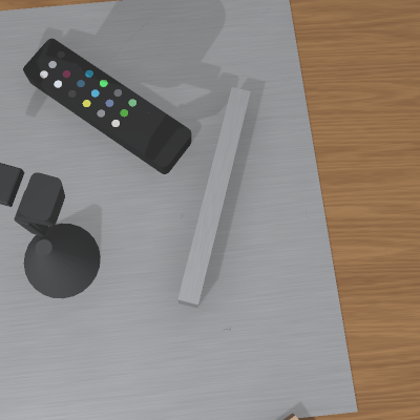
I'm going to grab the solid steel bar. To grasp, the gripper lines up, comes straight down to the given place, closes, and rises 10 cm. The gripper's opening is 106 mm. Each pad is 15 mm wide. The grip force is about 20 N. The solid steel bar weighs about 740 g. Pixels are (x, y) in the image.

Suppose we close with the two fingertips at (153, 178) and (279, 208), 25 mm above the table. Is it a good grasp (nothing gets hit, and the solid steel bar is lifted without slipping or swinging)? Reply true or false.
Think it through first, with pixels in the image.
Way in: clear.
The fingers overlap it by 7 mm from their tips.
Width at the pads: 16 mm
Once gripped, the pads press on it head-on.
Weight: about 740 g
Center of mass: (214, 196), 1 mm horizontally from the middle of where it's gripped
The pads can hold that.
Answer: true
